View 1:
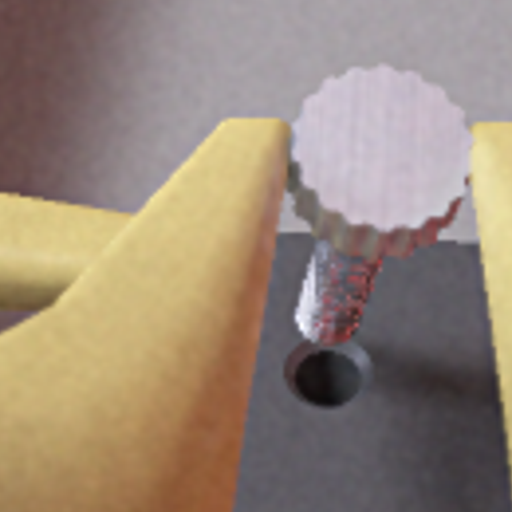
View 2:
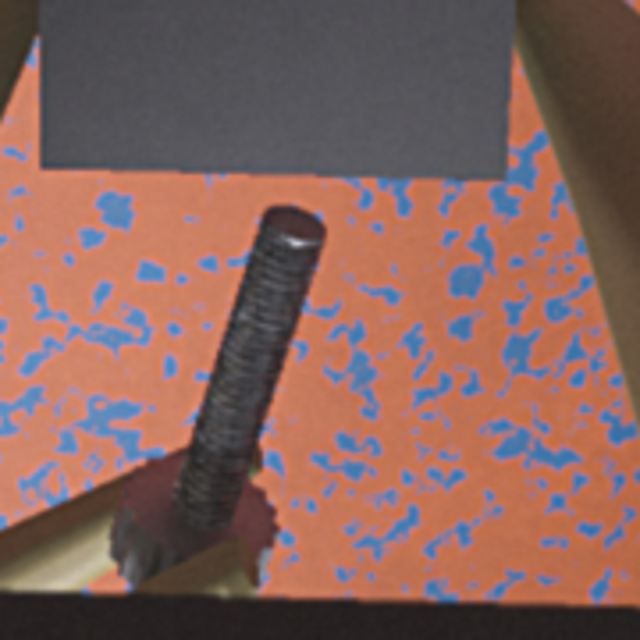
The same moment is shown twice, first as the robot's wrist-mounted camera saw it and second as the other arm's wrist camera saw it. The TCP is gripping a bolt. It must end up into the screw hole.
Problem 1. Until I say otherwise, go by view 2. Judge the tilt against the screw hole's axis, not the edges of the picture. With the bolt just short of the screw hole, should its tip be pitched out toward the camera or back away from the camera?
Back away from the camera
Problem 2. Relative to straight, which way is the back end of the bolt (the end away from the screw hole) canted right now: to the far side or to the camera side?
Far side
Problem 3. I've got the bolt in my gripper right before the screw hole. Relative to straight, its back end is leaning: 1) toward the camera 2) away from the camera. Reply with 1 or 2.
2
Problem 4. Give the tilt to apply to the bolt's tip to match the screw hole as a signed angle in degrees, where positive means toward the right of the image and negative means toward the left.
-15°
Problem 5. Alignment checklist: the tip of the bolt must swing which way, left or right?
left
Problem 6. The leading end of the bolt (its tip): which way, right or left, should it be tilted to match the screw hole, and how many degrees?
Left, 15°
